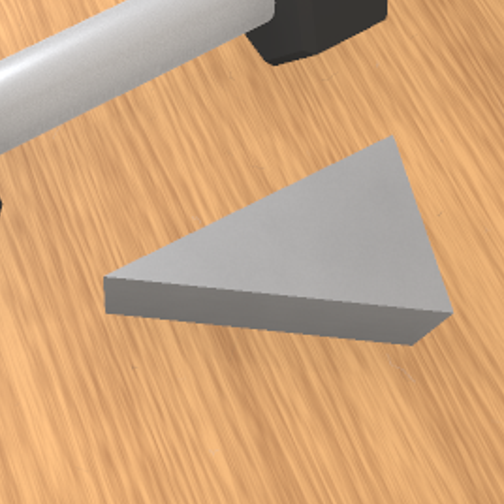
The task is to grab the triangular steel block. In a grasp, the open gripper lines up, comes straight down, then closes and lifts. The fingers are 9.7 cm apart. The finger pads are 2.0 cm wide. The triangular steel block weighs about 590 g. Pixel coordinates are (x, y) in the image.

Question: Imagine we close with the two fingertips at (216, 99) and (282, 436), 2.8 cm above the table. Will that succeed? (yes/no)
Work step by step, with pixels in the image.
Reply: Way in: clear.
The fingers overlap it by 0.5 cm from their tips.
Width at the pads: 2.9 cm
Once gripped, the pads press on it about 15° from head-on.
Weight: about 590 g
Center of mass: (305, 260), 1.8 cm horizontally from the middle of where it's gripped
The pads can hold that.
Answer: yes
